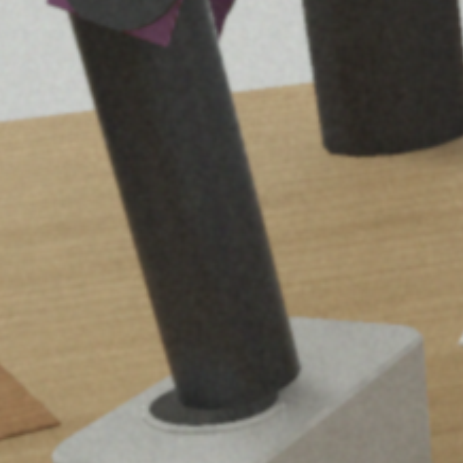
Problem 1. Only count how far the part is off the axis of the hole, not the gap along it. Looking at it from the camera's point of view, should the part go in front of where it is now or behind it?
front

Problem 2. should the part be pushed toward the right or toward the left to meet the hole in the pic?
toward the left

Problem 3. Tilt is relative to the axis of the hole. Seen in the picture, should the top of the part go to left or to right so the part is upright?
right

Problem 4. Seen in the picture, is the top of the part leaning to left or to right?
left

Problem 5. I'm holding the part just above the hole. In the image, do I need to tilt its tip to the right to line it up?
No
